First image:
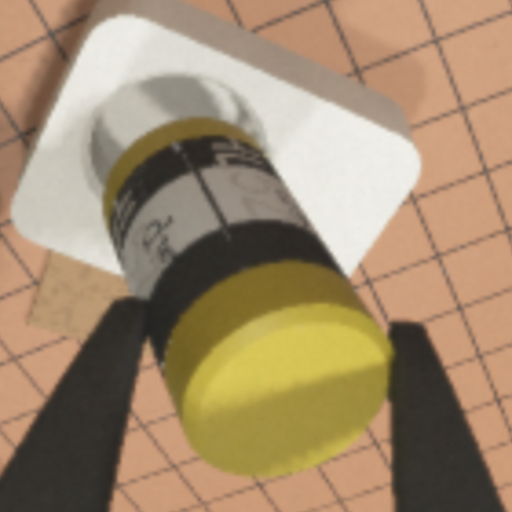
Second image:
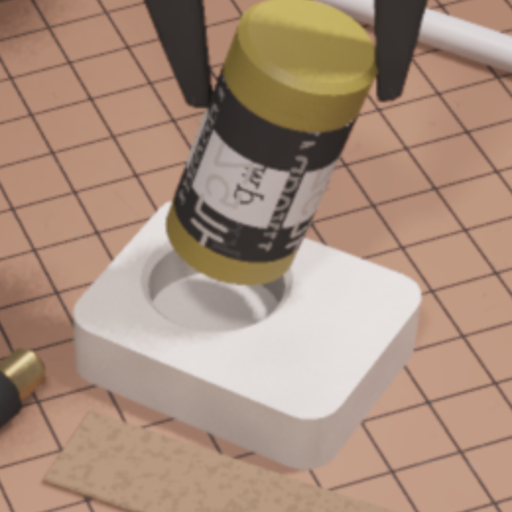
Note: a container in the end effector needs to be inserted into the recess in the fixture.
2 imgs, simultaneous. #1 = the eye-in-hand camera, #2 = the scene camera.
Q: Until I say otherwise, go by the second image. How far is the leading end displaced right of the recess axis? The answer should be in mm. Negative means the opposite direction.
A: 2.6
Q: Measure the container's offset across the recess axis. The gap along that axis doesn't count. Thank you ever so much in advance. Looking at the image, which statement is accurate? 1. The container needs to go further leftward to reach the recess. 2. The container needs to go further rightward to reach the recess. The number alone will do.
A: 1
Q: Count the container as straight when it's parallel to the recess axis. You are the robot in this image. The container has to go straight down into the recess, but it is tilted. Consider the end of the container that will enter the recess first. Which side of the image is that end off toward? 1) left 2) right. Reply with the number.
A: 1
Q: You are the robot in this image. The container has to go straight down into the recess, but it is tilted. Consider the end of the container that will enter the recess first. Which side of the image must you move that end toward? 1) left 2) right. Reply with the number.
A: 2
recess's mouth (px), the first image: (174, 155)
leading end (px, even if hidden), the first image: (185, 191)
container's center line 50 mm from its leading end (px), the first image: (260, 336)
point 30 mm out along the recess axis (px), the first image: (171, 233)
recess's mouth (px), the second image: (216, 279)
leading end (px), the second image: (228, 242)
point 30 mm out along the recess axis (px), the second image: (220, 194)
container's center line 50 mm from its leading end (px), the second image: (287, 96)
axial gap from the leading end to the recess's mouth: 13.7 mm
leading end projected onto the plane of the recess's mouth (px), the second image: (226, 280)
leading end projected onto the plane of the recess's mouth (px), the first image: (186, 157)
